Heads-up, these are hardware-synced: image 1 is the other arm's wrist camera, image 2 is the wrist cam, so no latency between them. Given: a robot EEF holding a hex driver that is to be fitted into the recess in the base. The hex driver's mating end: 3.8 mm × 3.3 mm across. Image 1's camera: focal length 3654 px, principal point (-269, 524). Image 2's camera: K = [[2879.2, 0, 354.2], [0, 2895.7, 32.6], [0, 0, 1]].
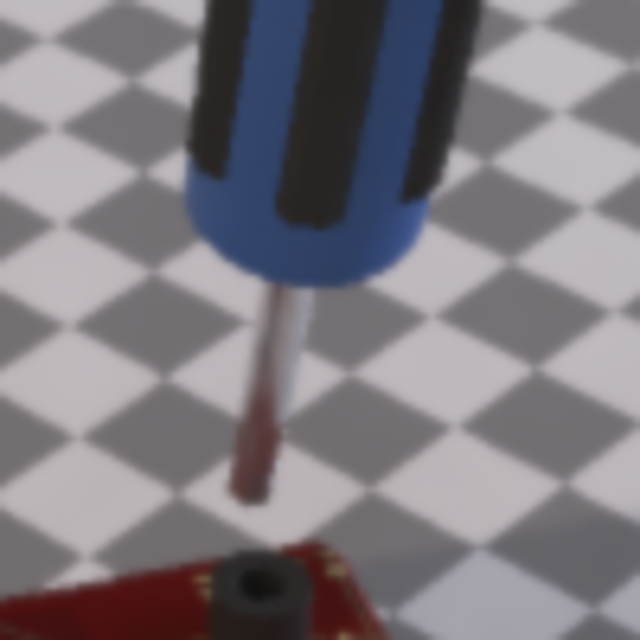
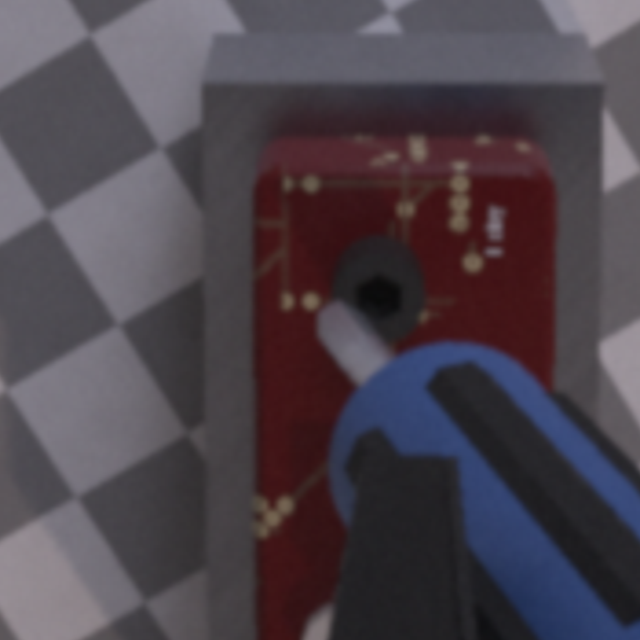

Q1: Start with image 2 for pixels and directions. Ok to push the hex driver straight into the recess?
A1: No. Tilt the hex driver's rear end 14° to the left, pivoting on its tip. Shift the hex driver 3 mm to the right. Then guide it straight in.
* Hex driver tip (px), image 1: (249, 490)
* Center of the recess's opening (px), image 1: (260, 582)
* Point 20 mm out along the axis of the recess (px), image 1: (271, 375)
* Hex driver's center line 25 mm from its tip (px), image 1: (289, 275)
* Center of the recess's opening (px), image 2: (378, 299)
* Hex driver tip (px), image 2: (337, 321)
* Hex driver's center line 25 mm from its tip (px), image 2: (414, 419)
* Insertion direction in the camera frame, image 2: [0.00, -0.20, 0.98]
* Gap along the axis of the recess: 6 mm
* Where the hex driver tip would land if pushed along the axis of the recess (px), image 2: (337, 298)
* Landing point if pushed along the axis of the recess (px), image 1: (246, 554)

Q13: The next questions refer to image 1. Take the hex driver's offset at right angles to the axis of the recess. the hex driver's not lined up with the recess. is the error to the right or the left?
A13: to the left
